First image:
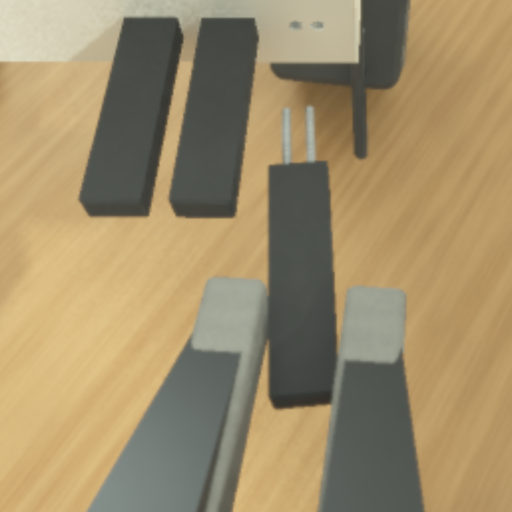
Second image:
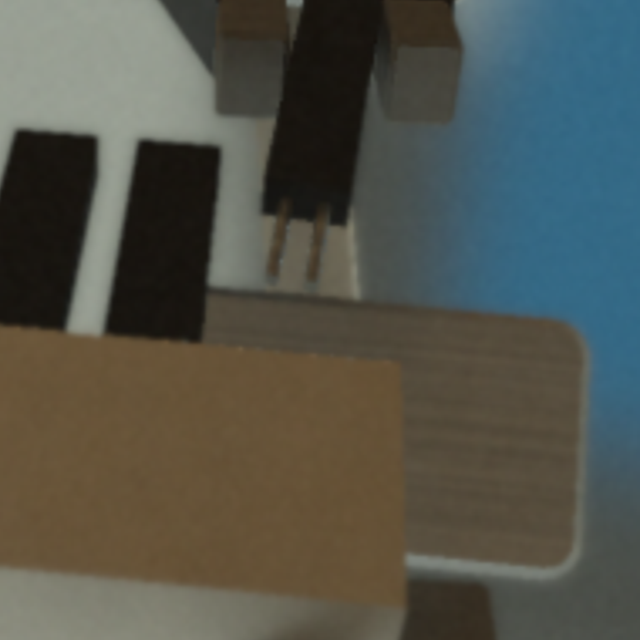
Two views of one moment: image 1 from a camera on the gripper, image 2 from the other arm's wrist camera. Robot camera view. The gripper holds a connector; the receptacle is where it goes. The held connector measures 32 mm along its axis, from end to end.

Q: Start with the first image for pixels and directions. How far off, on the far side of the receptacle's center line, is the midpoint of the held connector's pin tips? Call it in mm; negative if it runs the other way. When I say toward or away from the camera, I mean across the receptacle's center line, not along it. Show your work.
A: Tip at (297, 109), receptacle at (306, 26)
Gap along the axis ≈ 10.6 mm
Pushed straight in, it lands at (304, 35)
Its miss has a component of 9.5 px away from the camera
Scale that way ≈ 5.49 px/mm
Offset = 9.5 / 5.49 = 1.7 mm
So: 1.7
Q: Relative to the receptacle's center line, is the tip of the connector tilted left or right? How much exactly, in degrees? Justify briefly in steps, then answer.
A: Tip at (297, 109)
30 mm back along its center line: (304, 383)
If it were straight, that would be at (273, 384)
The difference has a component of 31.0 px right
At about 11.24 px/mm, that's 31.0 / 11.24 = 2.8 mm
Its rear end leans asin(2.8 / 30) = 5° that way, so its tip points left
So: 5 degrees left
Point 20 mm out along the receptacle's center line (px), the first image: (293, 175)
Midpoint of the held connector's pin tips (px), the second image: (290, 283)
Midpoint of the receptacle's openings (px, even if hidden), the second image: (288, 431)
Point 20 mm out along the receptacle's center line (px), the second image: (299, 205)
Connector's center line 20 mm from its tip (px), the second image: (326, 95)
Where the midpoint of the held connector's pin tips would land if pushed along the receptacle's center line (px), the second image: (283, 412)
